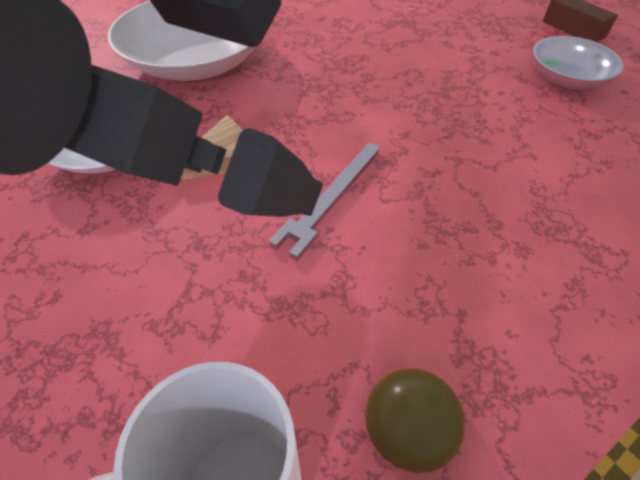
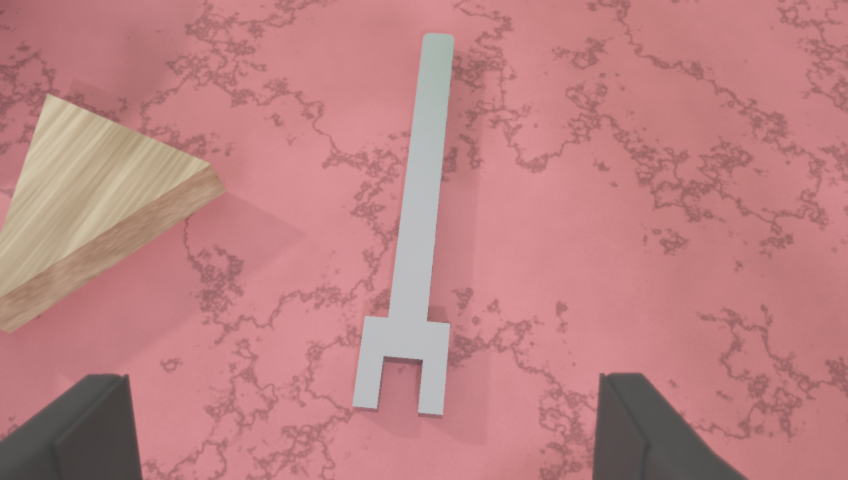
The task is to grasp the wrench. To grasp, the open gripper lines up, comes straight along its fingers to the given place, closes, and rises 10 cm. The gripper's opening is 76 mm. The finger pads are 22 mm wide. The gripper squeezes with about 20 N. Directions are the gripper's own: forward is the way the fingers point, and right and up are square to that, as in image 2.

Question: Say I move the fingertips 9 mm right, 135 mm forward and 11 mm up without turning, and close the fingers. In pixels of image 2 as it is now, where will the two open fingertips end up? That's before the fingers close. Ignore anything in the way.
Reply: [320, 206] and [525, 205]

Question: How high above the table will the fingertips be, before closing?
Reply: 12 mm

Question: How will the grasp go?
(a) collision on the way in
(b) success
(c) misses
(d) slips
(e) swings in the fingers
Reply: b

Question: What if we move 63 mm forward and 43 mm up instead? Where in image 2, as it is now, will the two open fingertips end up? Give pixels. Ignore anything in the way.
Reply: [230, 137] and [538, 136]
